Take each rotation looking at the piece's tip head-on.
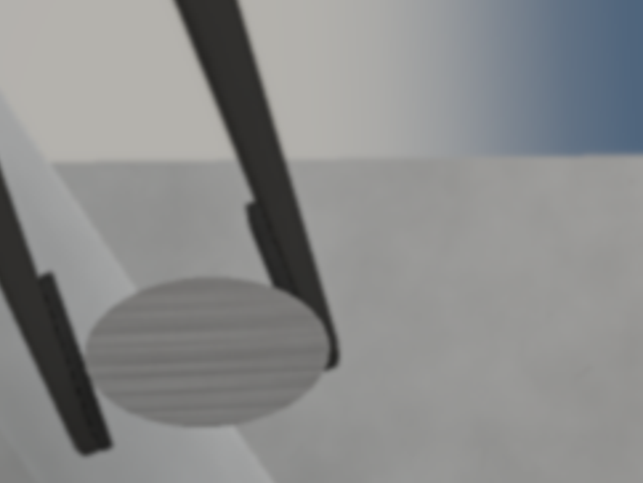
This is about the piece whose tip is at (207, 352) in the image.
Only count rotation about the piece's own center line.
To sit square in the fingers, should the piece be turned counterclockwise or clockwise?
Counterclockwise

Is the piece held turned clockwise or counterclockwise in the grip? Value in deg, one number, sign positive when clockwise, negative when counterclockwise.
17
